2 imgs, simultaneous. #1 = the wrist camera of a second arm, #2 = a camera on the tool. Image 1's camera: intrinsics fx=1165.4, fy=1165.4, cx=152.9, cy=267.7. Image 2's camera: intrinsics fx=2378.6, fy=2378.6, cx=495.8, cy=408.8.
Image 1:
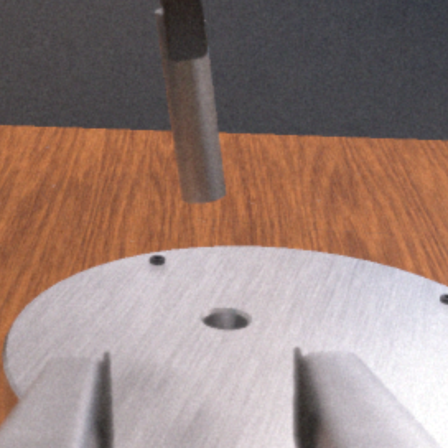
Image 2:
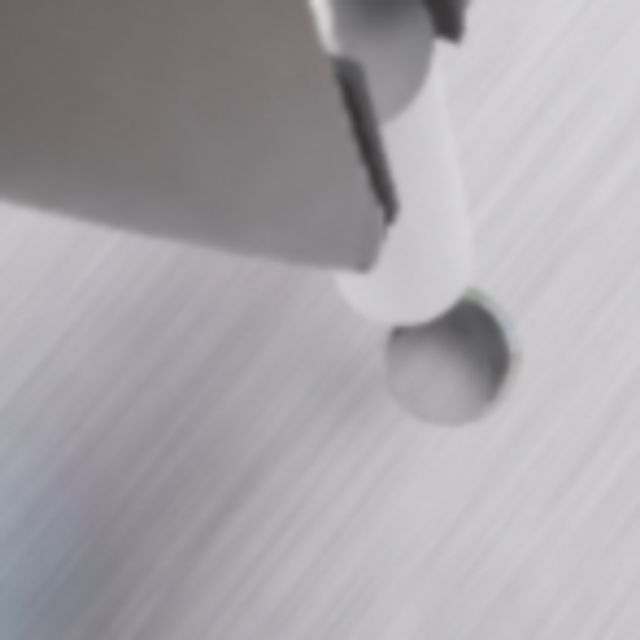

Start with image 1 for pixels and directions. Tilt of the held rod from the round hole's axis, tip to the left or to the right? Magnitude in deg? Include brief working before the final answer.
Tip at x=203, y=195
30 mm back along its center line: x=187, y=72
If it were straight, that would be at x=209, y=70
The difference has a component of 21.7 px to the left
At about 4.39 px/mm, that's 21.7 / 4.39 = 4.9 mm
Its back end leans asin(4.9 / 30) = 9° that way, so its tip points to the right
Answer: 9° right
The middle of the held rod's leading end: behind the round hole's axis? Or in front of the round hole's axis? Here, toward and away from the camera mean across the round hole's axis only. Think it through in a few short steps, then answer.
Tip at x=203, y=195, round hole at x=226, y=318
Gap along the axis ≈ 32.4 mm
Pushed straight in, it lands at x=198, y=319
Its miss has a component of 1.7 px toward the viewer
Scale that way ≈ 1.71 px/mm
Offset = 1.7 / 1.71 = 1.0 mm
Answer: in front
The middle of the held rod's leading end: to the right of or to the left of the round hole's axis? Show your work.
Tip at x=203, y=195, round hole at x=226, y=318
Gap along the axis ≈ 32.4 mm
Pushed straight in, it lands at x=198, y=319
Its miss has a component of 27.4 px to the left
Scale that way ≈ 4.03 px/mm
Offset = 27.4 / 4.03 = 6.8 mm
Answer: left
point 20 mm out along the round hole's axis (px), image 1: x=229, y=243
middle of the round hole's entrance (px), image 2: x=449, y=354
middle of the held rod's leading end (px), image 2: x=402, y=256
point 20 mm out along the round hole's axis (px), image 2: x=472, y=313
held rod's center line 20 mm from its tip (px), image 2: x=379, y=176
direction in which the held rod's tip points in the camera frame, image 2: [0.04, 0.21, 0.98]
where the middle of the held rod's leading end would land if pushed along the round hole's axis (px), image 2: x=375, y=331
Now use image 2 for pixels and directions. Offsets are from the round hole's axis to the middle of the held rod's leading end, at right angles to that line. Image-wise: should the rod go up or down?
Down
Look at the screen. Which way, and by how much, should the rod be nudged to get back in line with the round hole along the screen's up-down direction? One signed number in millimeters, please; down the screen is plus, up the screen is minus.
+1.9 mm
